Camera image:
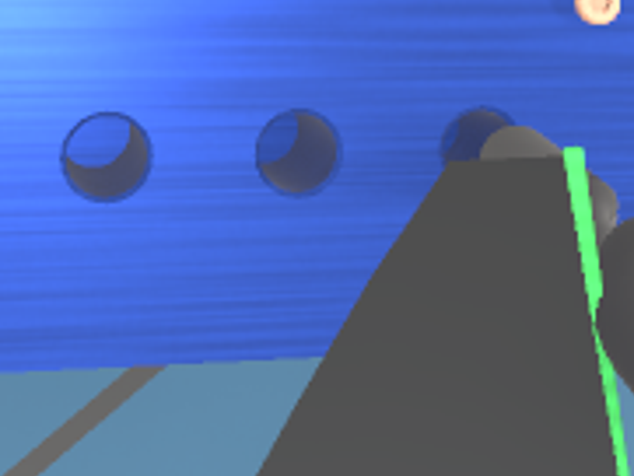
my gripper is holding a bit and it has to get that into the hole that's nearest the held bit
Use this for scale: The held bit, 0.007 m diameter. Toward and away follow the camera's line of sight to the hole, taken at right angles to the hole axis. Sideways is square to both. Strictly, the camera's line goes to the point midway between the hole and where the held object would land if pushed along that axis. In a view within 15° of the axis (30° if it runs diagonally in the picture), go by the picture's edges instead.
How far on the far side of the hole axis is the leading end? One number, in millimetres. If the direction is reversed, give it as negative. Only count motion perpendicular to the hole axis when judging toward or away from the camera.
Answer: 2.8
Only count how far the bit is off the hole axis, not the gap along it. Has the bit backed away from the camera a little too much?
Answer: Yes
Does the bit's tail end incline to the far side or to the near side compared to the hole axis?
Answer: Near side
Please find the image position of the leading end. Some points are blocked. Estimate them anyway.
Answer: (516, 162)
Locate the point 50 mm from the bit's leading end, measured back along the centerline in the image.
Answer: (599, 249)
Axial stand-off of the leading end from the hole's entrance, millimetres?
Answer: 2.2 mm
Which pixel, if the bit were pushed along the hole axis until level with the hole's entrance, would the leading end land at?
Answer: (508, 159)
